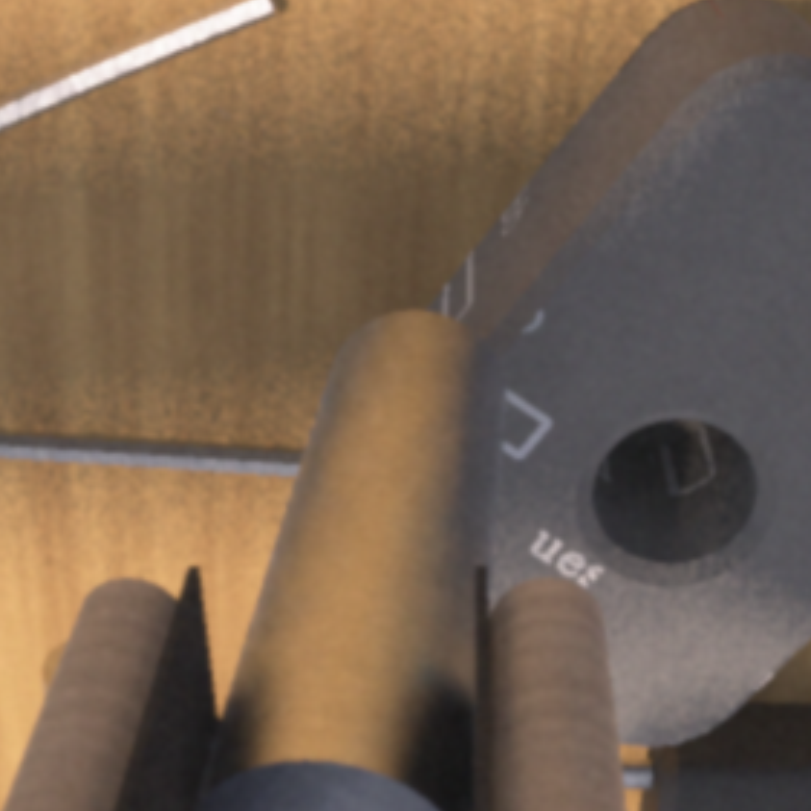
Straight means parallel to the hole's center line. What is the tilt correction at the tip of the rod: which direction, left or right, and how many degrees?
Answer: Left, 3°
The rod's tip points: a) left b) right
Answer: b
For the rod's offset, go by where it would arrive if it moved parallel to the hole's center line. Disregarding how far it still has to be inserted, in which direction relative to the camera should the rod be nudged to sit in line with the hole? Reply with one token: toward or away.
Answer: away
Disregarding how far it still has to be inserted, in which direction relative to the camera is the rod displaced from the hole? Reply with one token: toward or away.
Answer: toward
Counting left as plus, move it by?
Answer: -25 mm
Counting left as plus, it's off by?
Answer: 25 mm
